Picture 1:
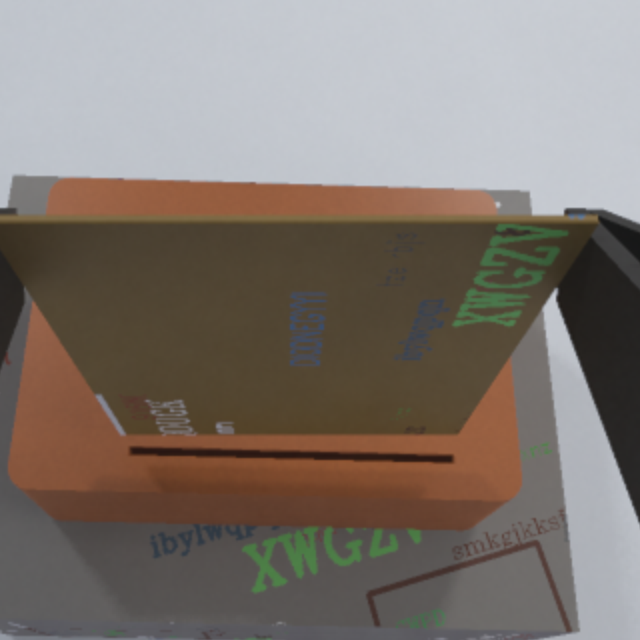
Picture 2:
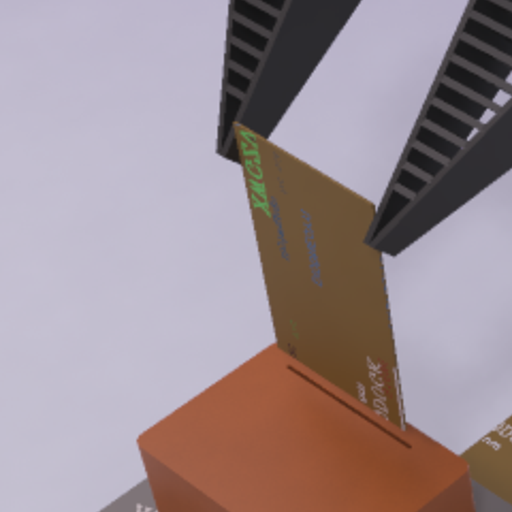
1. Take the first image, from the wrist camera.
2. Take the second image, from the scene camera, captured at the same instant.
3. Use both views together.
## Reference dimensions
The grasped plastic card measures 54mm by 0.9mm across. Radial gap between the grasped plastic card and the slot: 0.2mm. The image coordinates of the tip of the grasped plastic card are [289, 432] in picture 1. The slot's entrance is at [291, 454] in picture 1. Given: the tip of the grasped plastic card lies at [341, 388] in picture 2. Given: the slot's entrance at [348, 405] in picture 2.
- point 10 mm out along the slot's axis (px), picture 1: [294, 442]
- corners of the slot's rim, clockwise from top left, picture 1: [135, 447], [446, 454], [447, 462], [135, 454]
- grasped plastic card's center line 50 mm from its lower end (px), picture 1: [290, 339]
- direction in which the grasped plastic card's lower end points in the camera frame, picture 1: [0.00, 0.51, 0.86]
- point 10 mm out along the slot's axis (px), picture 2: [343, 381]
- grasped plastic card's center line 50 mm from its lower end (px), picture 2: [319, 262]
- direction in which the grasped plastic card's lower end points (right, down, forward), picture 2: [-0.03, 0.73, 0.69]
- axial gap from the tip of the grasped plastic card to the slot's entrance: 9 mm
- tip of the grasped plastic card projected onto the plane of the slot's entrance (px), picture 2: [345, 409]
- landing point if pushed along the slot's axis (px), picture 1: [287, 444]
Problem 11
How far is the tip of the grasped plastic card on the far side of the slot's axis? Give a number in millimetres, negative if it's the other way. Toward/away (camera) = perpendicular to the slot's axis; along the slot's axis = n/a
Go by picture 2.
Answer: -2
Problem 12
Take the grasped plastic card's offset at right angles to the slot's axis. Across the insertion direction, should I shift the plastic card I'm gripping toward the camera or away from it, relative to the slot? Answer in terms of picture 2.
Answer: I should shift it away from the camera.
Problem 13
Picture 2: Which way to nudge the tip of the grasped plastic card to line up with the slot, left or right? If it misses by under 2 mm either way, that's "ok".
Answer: ok
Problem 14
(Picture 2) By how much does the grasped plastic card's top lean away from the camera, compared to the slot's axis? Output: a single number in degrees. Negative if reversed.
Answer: -1.5
